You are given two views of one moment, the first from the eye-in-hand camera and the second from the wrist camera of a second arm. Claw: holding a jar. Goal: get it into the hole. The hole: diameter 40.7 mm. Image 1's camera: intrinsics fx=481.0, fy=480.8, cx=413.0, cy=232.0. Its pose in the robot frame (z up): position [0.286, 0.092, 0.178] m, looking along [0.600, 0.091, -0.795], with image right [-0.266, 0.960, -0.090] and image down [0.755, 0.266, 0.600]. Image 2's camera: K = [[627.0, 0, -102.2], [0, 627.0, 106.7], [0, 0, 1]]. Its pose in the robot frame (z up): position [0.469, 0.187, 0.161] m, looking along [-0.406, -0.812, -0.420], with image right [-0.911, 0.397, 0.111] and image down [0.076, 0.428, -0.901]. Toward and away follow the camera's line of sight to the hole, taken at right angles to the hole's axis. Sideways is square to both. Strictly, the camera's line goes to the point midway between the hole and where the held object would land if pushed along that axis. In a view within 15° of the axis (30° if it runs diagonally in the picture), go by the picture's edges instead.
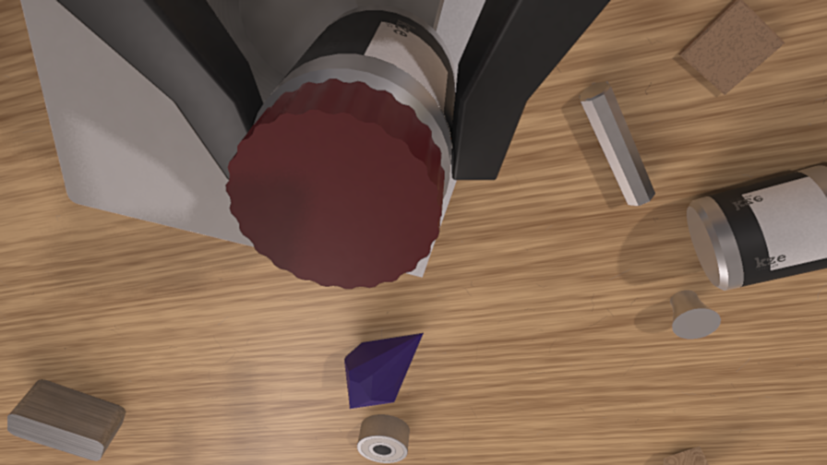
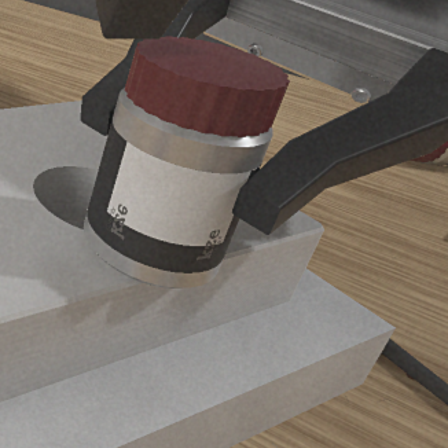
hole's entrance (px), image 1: x=285, y=37
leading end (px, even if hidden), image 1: x=383, y=80
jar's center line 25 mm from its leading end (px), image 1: x=367, y=122
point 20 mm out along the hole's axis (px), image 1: x=257, y=62
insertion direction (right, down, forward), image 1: [0.09, -0.60, 0.80]
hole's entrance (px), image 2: x=95, y=198
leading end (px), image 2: x=147, y=248
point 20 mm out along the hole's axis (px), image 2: x=111, y=144
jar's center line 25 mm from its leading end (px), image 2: x=172, y=174
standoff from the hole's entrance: 0.5 mm
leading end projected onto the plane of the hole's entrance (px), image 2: x=146, y=249
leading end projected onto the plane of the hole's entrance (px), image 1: x=383, y=79
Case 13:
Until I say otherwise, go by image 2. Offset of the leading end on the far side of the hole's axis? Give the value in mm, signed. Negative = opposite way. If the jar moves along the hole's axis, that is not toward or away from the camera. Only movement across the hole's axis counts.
-19.1
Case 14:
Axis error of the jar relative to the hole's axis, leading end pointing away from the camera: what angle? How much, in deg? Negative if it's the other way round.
1
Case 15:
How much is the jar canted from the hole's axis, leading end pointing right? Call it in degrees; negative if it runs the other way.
0
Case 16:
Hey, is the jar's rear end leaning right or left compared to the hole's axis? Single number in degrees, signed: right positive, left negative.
0
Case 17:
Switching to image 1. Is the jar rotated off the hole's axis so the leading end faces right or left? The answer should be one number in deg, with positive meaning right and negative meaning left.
0
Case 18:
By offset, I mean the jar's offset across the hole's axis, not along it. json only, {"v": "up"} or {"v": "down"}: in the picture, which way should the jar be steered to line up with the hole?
{"v": "up"}
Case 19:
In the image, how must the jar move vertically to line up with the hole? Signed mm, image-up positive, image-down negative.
+10.0 mm
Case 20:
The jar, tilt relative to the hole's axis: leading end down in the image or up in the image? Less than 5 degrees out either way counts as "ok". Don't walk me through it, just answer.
ok
